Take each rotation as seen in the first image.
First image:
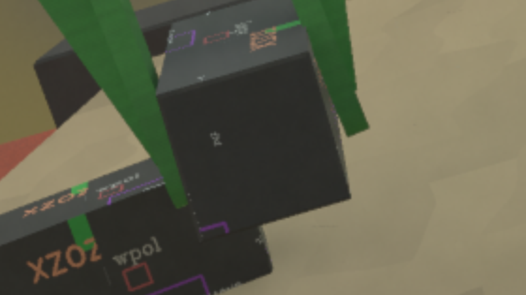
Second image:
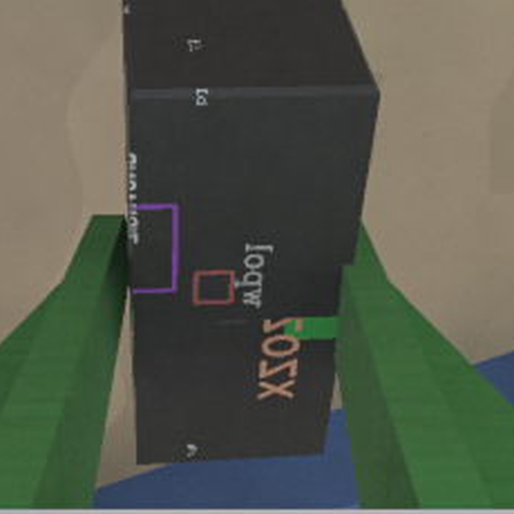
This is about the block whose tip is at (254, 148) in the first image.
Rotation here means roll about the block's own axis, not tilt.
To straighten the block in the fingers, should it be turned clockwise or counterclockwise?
counterclockwise
